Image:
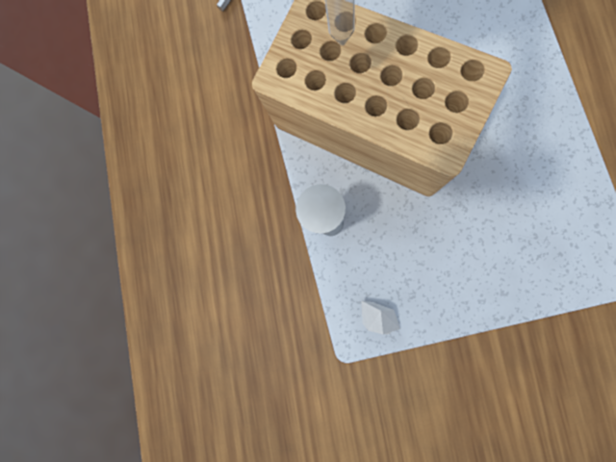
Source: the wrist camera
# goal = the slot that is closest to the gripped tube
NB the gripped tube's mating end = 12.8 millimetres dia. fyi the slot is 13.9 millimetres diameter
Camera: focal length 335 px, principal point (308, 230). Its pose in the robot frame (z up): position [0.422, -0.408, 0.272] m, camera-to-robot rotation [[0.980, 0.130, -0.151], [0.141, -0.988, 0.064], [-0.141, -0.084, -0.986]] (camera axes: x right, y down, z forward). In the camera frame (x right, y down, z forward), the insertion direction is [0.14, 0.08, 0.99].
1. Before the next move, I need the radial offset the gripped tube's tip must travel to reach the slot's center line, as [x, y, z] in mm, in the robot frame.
[0.8, -5.5, 0.0]

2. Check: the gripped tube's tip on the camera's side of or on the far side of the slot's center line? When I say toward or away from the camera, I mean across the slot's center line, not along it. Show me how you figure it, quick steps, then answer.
Tip at (342, 42), slot at (345, 92)
Gap along the axis ≈ 41.5 mm
Pushed straight in, it lands at (345, 84)
Its miss has a component of 8.4 px away from the camera
Scale that way ≈ 1.5 px/mm
Offset = 8.4 / 1.5 = 5.6 mm
Final answer: far side

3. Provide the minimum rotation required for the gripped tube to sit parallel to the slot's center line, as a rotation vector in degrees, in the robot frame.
[0, 0, 0]

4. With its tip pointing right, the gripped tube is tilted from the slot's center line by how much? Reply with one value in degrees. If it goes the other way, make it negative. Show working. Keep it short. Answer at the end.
Tip at (342, 42)
20 mm back along its center line: (340, 14)
If it were straight, that would be at (340, 14)
The difference has a component of 0.0 px left
At about 2.21 px/mm, that's 0.0 / 2.21 = 0.0 mm
Its rear end leans asin(0.0 / 20) = 0° that way
Final answer: 0
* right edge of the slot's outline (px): (356, 91)
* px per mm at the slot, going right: 1.6
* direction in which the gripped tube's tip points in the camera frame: [0.14, 0.08, 0.99]
